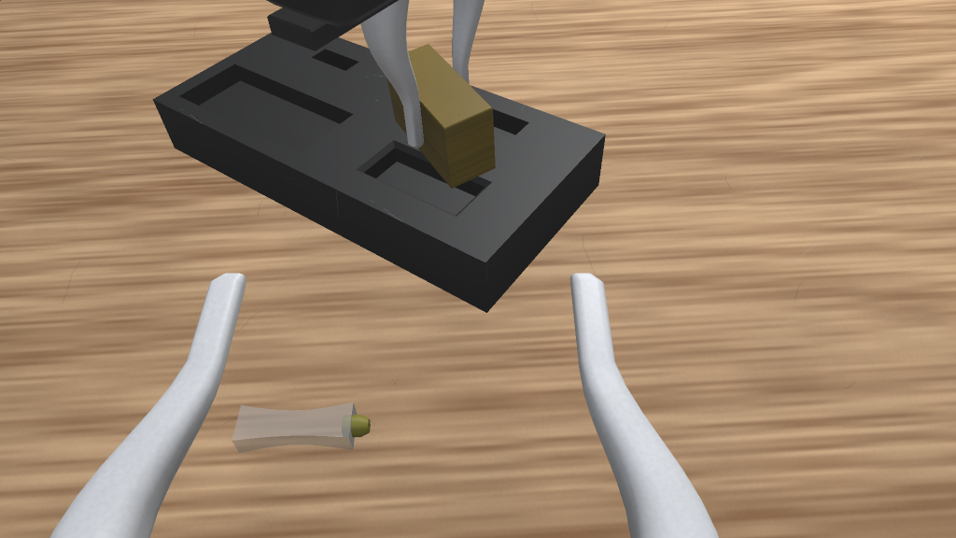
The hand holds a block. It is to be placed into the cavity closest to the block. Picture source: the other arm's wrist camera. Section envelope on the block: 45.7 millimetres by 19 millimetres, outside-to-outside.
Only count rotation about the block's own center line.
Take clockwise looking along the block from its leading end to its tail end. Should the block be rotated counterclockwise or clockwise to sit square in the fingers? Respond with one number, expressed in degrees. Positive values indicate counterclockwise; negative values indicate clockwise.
-24
